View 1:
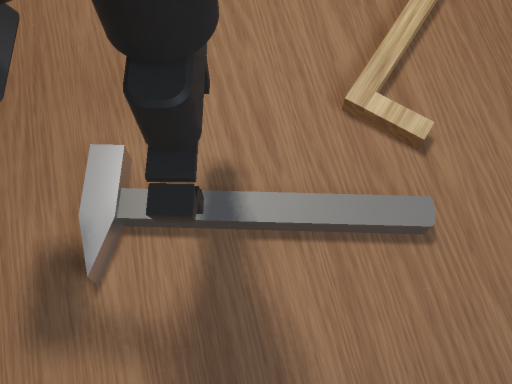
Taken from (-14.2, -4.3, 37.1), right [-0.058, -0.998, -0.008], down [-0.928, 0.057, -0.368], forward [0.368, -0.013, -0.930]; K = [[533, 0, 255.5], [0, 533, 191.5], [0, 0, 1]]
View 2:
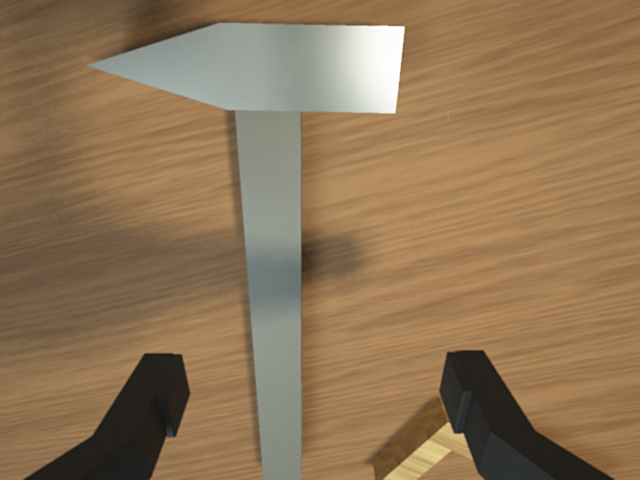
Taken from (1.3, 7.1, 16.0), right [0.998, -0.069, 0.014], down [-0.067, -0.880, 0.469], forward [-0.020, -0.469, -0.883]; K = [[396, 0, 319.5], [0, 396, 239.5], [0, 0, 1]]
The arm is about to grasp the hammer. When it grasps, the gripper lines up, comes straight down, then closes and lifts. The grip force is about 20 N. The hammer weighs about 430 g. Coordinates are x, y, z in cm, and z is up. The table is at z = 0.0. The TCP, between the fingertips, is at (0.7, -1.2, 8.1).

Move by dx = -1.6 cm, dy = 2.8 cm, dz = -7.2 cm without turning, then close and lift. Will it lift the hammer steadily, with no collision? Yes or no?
Yes
